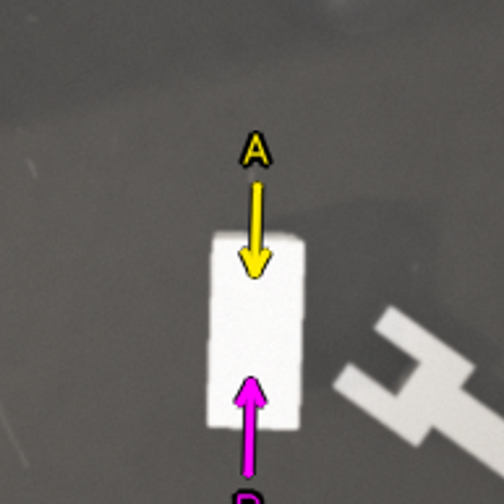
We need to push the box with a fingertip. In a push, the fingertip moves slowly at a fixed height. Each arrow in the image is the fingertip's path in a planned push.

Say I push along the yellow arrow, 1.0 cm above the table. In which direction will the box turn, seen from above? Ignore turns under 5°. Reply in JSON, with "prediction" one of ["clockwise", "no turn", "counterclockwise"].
{"prediction": "no turn"}
